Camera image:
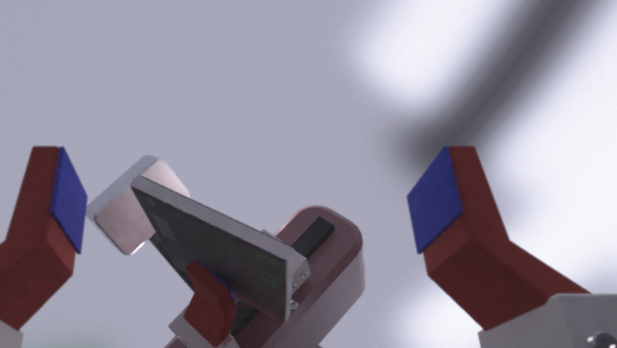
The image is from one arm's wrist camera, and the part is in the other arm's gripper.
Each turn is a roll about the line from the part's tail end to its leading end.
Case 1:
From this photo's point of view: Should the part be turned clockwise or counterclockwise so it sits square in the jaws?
clockwise
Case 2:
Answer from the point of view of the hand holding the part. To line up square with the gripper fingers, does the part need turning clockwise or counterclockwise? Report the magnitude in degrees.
15.0° counterclockwise
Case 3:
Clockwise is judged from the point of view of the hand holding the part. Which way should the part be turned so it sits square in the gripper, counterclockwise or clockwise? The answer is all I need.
counterclockwise
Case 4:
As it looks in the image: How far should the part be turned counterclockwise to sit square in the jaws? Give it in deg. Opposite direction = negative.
-15.0
